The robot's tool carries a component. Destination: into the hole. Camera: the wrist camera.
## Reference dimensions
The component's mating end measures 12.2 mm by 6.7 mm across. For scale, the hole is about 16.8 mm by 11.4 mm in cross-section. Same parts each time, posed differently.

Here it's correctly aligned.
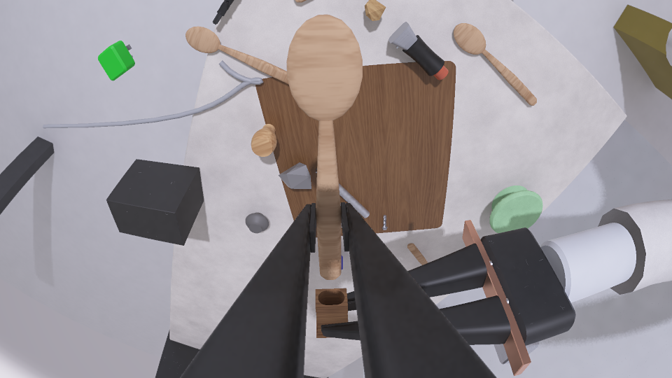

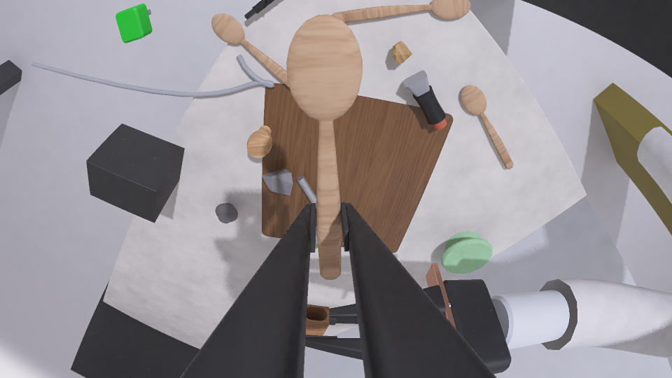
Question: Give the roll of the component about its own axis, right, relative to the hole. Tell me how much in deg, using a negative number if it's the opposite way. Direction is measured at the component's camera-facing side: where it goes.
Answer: +1.8
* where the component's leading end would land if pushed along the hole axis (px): x=311, y=318
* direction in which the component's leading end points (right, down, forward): [0.01, 0.80, 0.60]

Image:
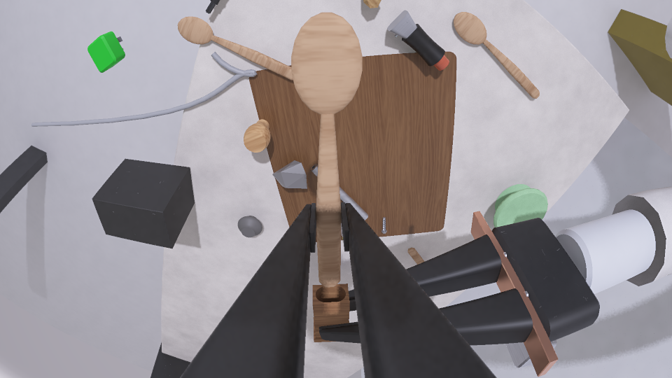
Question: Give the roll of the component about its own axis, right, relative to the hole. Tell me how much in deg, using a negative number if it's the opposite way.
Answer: +2.9
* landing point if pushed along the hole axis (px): x=329, y=284
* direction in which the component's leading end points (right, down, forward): [0.00, 0.86, 0.50]

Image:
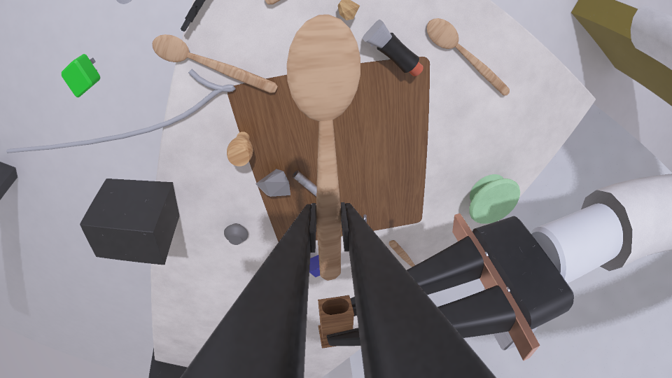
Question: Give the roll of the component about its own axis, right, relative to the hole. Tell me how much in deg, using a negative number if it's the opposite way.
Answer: +5.7
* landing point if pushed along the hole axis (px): x=331, y=296
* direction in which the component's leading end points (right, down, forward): [0.01, 0.80, 0.60]

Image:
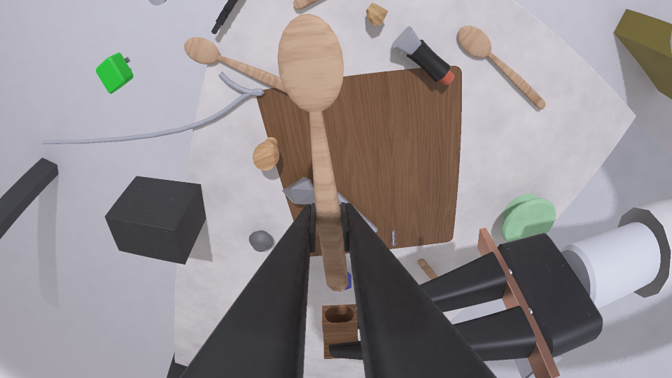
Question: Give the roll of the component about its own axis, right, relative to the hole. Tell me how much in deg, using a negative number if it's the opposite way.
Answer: -13.2
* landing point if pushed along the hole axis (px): x=339, y=304
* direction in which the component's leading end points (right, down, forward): [0.10, 0.90, 0.43]

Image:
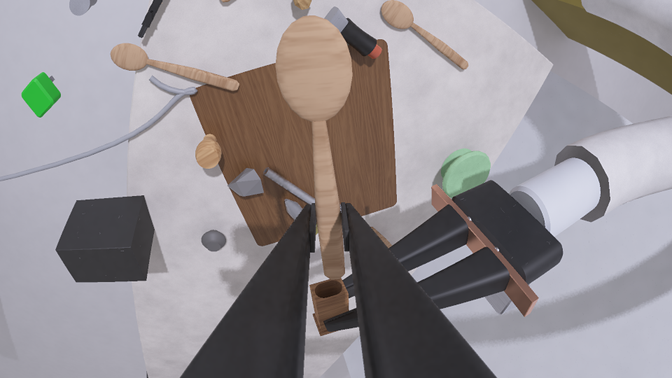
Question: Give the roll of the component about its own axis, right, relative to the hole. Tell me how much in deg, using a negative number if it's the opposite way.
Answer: -16.7
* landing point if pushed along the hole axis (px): x=335, y=286
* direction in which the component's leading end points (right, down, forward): [0.06, 0.79, 0.61]

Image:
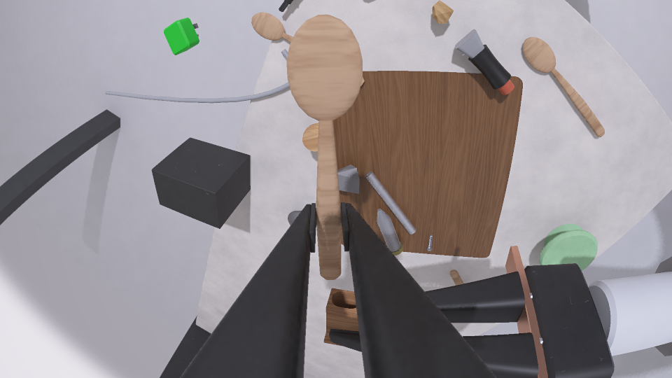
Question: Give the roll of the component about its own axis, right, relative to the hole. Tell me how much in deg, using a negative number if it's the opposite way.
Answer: +12.9
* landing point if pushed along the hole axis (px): x=330, y=283
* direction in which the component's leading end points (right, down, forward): [0.01, 0.80, 0.60]

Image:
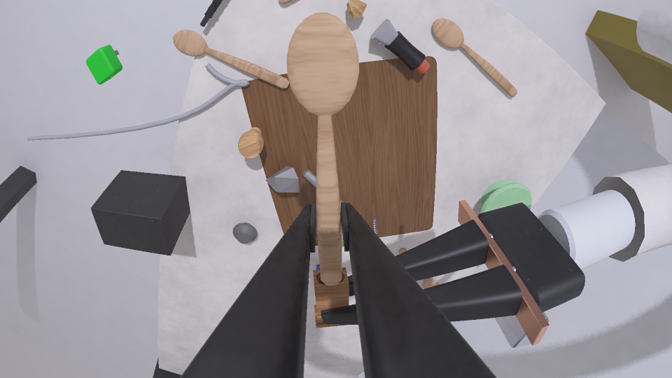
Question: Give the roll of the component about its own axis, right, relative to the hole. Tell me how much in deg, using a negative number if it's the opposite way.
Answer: -4.2
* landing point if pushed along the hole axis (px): x=331, y=285
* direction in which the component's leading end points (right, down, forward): [0.02, 0.85, 0.53]
